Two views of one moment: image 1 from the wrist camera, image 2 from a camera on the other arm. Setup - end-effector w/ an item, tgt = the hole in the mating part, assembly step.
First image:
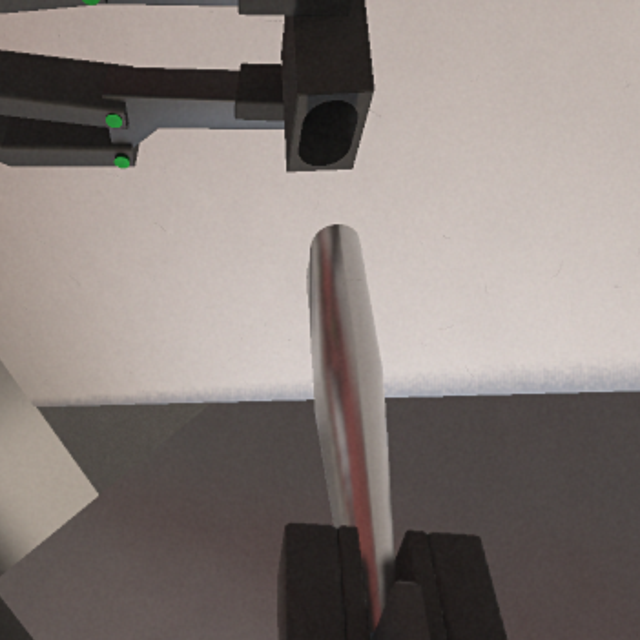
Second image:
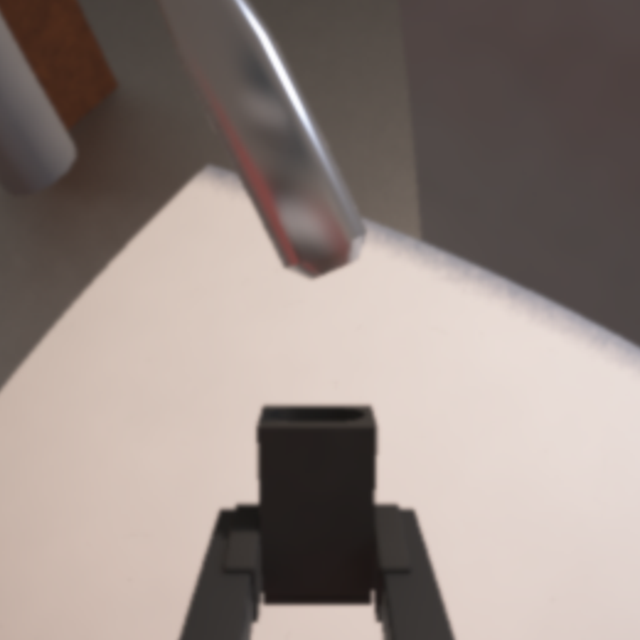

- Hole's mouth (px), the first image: (327, 135)
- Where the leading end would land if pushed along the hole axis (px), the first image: (323, 145)
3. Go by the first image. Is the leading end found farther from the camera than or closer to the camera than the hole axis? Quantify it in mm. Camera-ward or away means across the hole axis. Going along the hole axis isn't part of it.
Farther, 3 mm
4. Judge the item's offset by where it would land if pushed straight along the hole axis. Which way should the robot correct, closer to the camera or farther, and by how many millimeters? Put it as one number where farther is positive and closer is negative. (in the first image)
-3 mm
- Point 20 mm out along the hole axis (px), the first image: (332, 210)
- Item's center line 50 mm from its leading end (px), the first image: (350, 416)
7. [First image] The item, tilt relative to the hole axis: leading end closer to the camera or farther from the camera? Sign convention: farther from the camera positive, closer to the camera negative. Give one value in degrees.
25
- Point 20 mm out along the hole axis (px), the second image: (317, 311)
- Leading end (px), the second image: (334, 268)
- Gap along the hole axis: 28 mm
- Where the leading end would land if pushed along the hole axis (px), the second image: (333, 414)
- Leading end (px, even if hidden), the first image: (331, 251)
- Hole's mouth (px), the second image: (317, 413)
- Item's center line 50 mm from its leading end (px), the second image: (215, 30)
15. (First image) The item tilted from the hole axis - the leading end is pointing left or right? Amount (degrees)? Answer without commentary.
Left, 1°
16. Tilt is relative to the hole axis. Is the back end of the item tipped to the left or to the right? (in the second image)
left
